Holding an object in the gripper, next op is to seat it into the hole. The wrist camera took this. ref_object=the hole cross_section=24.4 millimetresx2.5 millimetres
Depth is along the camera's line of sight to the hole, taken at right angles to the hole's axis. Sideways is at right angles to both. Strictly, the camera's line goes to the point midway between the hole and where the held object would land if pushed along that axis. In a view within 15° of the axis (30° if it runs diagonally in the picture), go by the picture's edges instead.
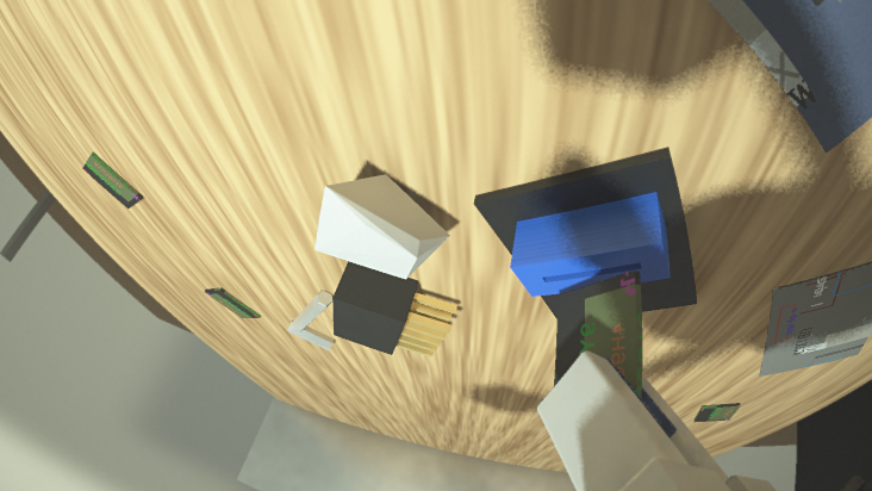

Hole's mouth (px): (591, 273)
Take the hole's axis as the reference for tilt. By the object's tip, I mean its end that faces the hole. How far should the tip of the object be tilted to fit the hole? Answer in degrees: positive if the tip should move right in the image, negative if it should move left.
+4.7°
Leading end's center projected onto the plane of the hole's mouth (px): (596, 272)
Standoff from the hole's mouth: 3.0 mm
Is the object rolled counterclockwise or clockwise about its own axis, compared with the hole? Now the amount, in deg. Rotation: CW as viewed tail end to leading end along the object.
26.9° counterclockwise
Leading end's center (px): (596, 284)
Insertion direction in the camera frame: [0.34, -0.73, 0.59]
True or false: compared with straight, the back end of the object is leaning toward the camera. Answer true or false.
false
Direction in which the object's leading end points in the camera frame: [0.16, -0.88, 0.46]
